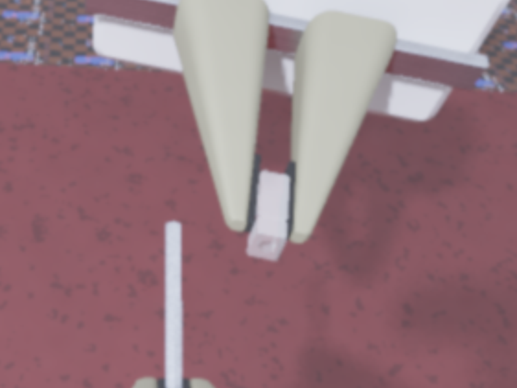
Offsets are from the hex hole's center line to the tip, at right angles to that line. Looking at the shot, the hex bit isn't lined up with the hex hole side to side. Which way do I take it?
Right
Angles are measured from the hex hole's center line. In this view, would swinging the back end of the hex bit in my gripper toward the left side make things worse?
No
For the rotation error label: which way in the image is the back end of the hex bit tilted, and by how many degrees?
Right, 8°
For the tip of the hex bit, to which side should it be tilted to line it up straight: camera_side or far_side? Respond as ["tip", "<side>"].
["tip", "far_side"]
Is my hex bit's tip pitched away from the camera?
No.
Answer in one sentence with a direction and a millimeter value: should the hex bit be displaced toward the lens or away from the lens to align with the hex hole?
It should be displaced 5 mm away from the lens.
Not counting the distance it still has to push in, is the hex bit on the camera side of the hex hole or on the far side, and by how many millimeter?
On the camera side, 5 mm.
